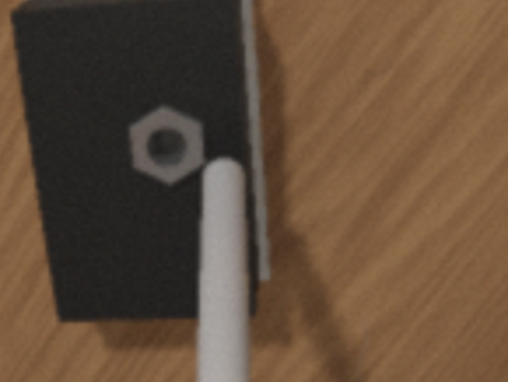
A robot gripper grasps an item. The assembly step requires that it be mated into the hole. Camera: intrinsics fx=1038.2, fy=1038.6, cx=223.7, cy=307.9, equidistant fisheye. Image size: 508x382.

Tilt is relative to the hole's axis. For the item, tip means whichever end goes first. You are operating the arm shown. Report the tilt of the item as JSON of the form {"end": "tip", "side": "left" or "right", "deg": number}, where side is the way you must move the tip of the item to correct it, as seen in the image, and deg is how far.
{"end": "tip", "side": "right", "deg": 6}
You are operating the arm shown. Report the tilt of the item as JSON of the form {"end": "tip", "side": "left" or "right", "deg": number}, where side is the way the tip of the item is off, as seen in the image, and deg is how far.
{"end": "tip", "side": "left", "deg": 6}
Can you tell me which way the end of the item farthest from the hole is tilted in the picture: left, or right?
Right
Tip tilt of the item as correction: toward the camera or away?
As correction, the tip should be tilted 7° away from the camera.
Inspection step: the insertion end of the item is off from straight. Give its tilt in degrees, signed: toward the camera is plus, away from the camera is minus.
7°
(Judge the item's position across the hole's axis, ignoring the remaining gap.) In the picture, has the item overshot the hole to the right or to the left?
It has overshot to the right.
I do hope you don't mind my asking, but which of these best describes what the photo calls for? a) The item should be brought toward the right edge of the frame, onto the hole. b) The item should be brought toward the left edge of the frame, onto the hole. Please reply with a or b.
b
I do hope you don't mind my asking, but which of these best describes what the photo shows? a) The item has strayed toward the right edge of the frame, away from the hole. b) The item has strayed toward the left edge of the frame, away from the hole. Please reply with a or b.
a
